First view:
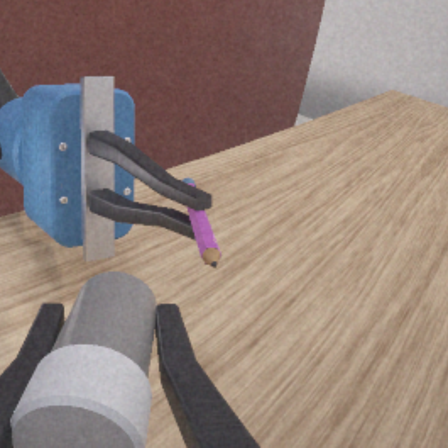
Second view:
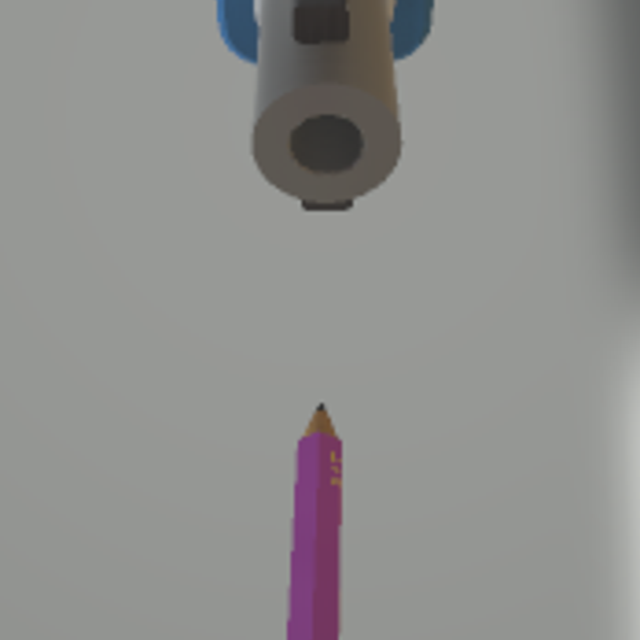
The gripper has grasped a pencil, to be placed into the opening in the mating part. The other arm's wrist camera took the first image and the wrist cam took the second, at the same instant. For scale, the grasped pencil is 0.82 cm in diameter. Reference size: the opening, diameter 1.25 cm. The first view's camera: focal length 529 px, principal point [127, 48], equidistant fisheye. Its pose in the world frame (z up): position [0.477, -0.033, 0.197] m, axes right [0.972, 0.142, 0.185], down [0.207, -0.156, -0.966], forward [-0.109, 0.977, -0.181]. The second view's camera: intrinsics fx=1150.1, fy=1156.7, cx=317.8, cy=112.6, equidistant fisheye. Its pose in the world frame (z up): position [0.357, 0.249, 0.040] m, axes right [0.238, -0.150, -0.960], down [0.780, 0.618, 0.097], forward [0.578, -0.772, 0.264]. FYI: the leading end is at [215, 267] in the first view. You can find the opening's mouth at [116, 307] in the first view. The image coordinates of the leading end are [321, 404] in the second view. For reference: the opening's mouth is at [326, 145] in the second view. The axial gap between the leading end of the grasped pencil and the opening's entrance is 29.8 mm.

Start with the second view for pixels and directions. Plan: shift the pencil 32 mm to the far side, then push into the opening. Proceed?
No. That move goes the wrong way. Swing the pencil's tail end 5° to the far side, pivoting on its leading end. Shift the pencil 32 mm to the near side. Then push it straight in.
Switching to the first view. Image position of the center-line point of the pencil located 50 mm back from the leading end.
[199, 220]
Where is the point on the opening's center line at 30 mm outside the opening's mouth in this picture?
[127, 270]
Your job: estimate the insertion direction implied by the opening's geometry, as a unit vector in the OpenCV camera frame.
[-0.11, 0.00, -0.99]
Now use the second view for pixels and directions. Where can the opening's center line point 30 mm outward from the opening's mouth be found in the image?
[329, 270]
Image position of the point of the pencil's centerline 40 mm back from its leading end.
[314, 599]
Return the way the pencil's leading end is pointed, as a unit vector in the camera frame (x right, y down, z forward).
[0.03, -0.52, 0.86]
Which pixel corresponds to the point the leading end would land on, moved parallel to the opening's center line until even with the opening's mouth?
[320, 280]
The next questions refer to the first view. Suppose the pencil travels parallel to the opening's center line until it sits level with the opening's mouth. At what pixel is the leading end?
[219, 304]
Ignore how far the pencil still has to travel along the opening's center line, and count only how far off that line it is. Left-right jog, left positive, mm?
32 mm
